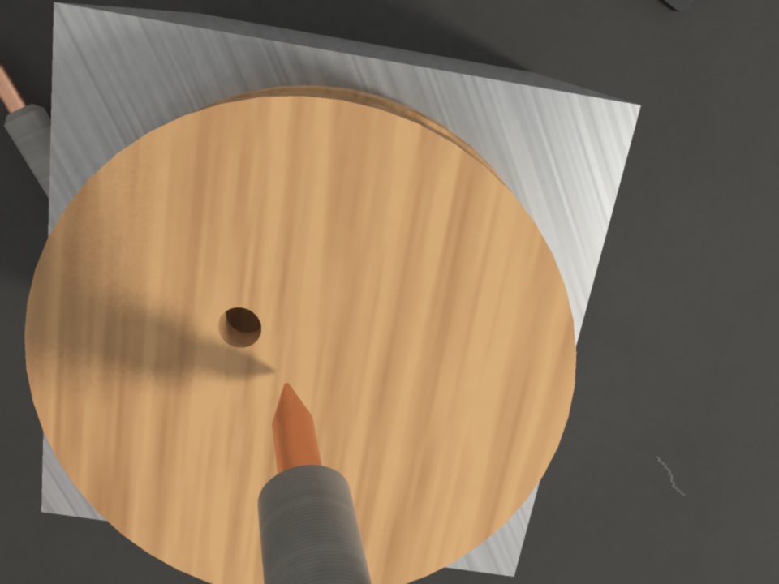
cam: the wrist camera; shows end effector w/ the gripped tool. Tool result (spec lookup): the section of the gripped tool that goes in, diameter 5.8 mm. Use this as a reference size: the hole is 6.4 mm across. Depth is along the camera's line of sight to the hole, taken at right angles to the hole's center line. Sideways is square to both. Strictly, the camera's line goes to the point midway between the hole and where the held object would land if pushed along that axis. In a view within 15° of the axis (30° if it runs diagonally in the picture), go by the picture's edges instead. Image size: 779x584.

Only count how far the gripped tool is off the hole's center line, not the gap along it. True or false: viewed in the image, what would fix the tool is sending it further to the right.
False
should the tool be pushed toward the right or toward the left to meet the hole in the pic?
toward the left
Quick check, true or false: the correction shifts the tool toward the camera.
True
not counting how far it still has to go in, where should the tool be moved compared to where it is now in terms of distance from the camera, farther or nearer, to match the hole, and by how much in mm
nearer, 5.0 mm
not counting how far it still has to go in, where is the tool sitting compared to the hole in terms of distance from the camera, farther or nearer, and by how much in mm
farther, 5.0 mm
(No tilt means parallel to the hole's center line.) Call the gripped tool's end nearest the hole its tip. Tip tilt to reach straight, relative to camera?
7° away from the camera.
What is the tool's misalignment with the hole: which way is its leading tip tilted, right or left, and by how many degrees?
Left, 15 degrees
